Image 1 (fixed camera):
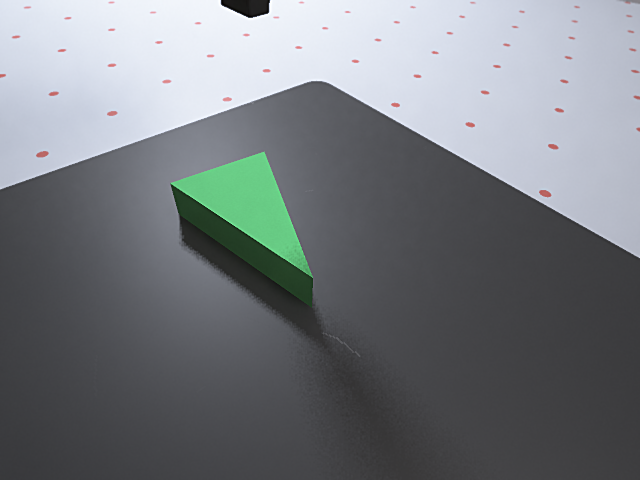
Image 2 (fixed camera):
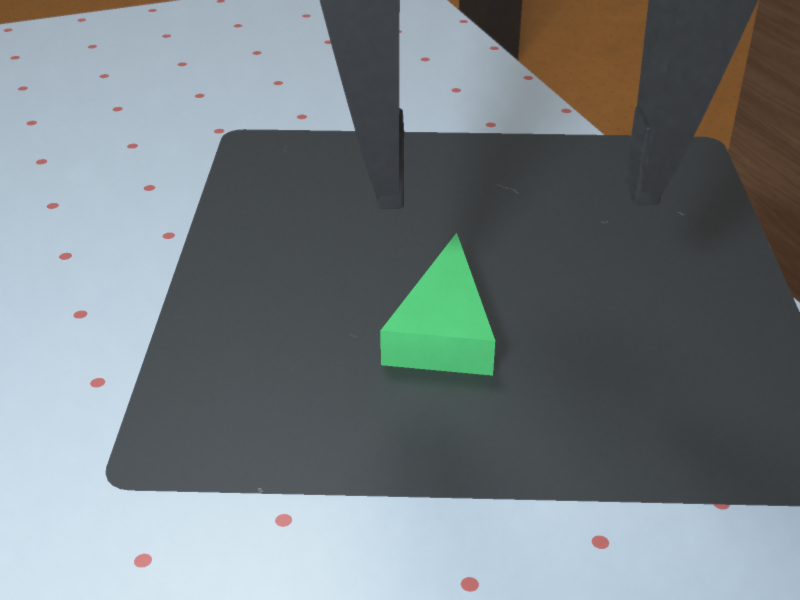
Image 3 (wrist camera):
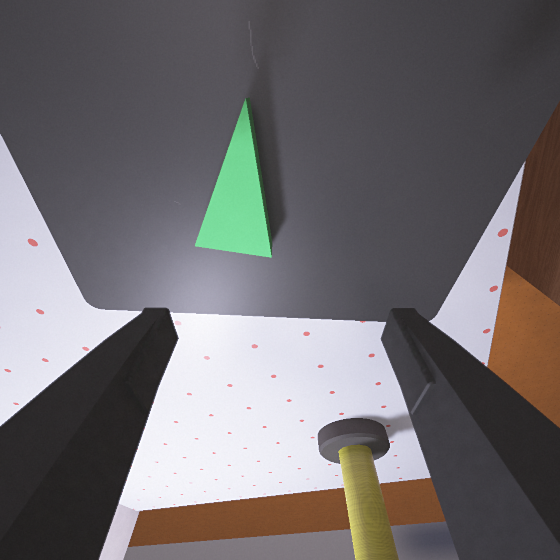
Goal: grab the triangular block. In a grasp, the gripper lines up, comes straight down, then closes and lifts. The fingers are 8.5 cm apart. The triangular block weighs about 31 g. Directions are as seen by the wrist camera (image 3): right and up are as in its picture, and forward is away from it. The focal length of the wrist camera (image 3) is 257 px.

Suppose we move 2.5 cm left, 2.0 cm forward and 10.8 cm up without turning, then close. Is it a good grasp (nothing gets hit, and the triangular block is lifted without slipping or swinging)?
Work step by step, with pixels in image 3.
Open fingertips: [139, 91] and [315, 92]
Their height above the table: 0.3 cm
Way in: clear.
The fingers overlap it by 1.5 cm from their tips.
Width at the pads: 0.3 cm
Once gripped, the pads press on it about 15° from head-on.
Weight: about 31 g
Center of mass: [239, 205], 4.9 cm horizontally from the middle of where it's gripped
The pads can hold that.
Answer: Yes

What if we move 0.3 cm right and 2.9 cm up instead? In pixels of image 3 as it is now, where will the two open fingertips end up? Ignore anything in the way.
[181, 251] and [391, 251]

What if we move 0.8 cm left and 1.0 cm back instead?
[140, 328] and [374, 329]

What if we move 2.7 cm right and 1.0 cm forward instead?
[243, 320] and [435, 320]

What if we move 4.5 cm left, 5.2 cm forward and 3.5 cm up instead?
[135, 251] and [275, 251]
